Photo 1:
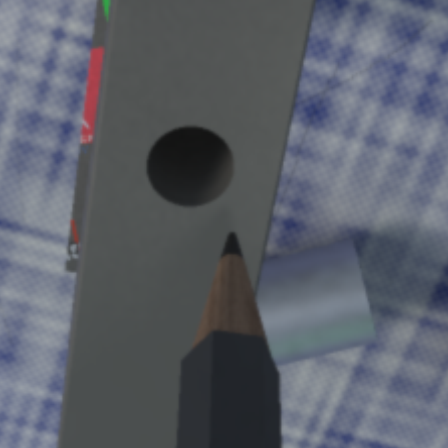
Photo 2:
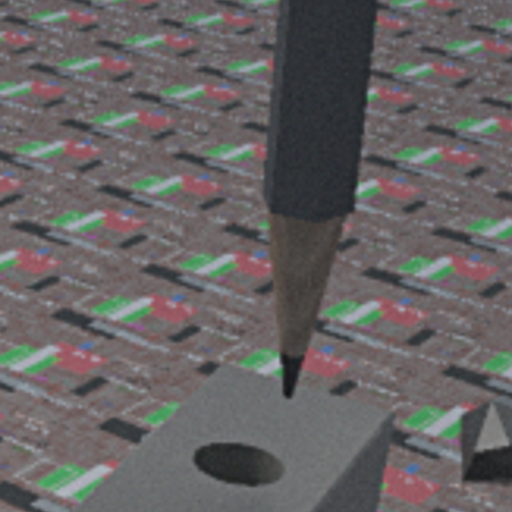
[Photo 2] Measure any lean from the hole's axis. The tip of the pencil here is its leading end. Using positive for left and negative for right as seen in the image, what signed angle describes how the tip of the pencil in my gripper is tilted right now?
-3°

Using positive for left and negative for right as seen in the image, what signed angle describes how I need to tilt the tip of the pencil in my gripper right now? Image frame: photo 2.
3°

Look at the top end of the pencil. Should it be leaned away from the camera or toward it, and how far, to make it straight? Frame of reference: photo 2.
Away from the camera, 5 degrees

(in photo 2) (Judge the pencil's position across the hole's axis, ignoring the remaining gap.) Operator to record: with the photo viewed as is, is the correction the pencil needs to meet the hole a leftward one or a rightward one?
Leftward

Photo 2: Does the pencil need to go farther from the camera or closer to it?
Farther from the camera, by 3.5 mm.

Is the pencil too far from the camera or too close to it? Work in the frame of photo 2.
Too close to the camera, by 3.5 mm.

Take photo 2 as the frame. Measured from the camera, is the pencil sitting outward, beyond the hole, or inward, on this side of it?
Inward
